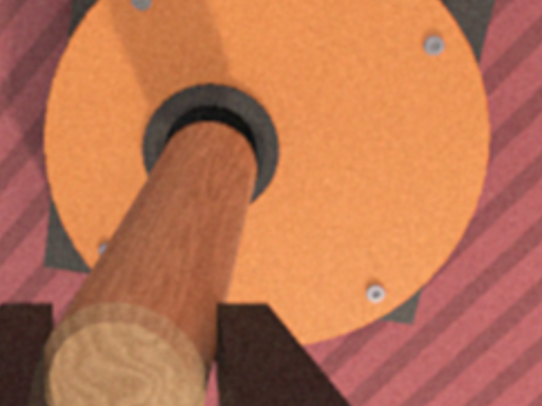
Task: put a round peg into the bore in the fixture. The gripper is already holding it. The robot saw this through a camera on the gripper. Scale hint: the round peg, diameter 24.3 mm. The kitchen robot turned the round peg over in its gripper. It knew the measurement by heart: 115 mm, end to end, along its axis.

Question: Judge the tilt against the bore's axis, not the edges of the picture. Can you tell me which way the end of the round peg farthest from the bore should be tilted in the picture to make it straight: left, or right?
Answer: Right
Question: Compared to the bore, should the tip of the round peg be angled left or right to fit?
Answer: Left.
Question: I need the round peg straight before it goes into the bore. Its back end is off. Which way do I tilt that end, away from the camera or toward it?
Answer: Away from the camera.
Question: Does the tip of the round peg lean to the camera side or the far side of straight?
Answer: It leans to the far side, by 2°.
